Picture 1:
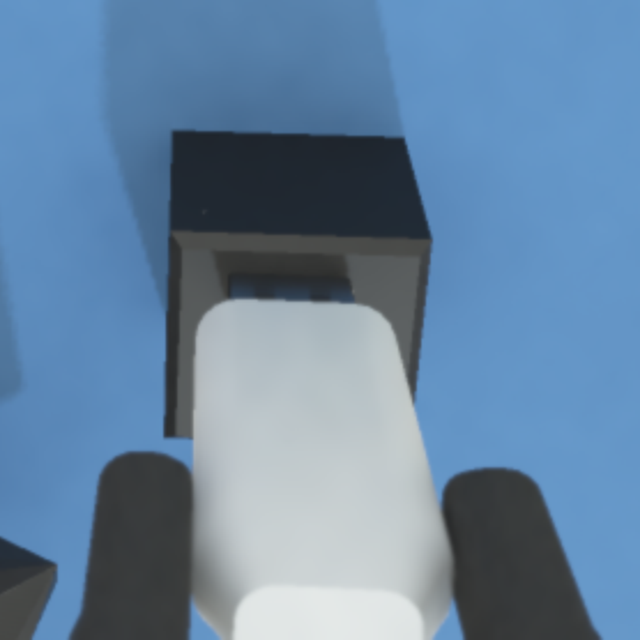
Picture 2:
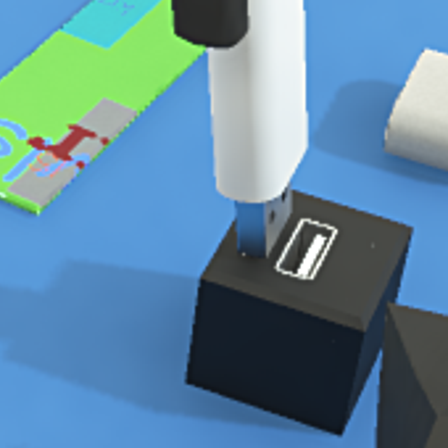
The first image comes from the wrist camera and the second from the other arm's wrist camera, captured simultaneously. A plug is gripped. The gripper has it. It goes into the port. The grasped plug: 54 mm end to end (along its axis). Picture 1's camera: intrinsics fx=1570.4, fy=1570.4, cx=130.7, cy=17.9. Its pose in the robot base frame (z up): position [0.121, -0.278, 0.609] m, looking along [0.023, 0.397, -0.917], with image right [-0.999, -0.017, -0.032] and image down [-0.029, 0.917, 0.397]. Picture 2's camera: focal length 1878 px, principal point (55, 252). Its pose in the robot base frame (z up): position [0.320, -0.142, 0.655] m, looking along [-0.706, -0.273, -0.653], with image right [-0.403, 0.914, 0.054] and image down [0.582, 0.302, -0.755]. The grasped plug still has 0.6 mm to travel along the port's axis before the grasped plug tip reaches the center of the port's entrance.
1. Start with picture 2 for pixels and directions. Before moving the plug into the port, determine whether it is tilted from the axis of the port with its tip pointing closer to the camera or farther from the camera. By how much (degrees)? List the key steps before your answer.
If it were straight, the plug would be seen about 51° from end-on
It's seen about 52° from end-on
Its rear end leans 52 - 51 = 1° farther from the camera, so its tip points closer to the camera
Answer: 1° closer
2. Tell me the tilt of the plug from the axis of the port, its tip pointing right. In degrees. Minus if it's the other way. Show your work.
Tip at (265, 233)
30 mm back along its center line: (257, 63)
If it were straight, that would be at (292, 68)
The difference has a component of 35.5 px left
At about 7.24 px/mm, that's 35.5 / 7.24 = 4.9 mm
Its rear end leans asin(4.9 / 30) = 9° that way, so its tip points right
Answer: 9
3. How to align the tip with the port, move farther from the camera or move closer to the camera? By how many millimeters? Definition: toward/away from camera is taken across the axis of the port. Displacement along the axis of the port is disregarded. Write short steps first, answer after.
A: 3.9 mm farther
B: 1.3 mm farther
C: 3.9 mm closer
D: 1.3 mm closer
Picture 2: tip at (265, 233), port at (306, 249)
Picture 1: tip at (288, 295), port at (285, 347)
Let g be the gap along the axis, d the offset away from picture 2's camera, and s the offset to the right in picture 2
s ≈ -6.5 mm
In picture 2 it looks 1.2 mm out along the axis: 0.77 g + 0.64 d + 0.01 s = 1.2
In picture 1 it looks 0.8 mm across the axis (right is positive): 1.0 d + 0.07 s = 0.8
Solving: g = 0.6 mm, d = 1.3 mm
Answer: D
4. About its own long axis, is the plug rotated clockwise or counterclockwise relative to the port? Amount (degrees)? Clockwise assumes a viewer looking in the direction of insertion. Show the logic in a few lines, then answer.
Across its tip, its midline runs from (250, 230) to (279, 236)
Matched to the port, that would run from (250, 230) to (279, 236)
So it's rolled about 0°
Answer: 0°
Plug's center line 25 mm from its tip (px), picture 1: (302, 418)
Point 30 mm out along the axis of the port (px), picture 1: (305, 559)
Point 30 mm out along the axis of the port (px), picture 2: (337, 84)
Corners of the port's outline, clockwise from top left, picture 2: (303, 220), (335, 230), (309, 279), (277, 269)
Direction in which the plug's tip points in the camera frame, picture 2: [0.10, 0.78, 0.61]
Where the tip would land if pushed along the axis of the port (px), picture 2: (264, 236)
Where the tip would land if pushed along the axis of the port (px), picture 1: (287, 291)
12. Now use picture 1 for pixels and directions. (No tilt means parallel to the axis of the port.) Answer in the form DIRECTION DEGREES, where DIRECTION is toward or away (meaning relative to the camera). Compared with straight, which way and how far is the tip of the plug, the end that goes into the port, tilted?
away 9
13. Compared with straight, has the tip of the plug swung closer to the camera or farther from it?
farther
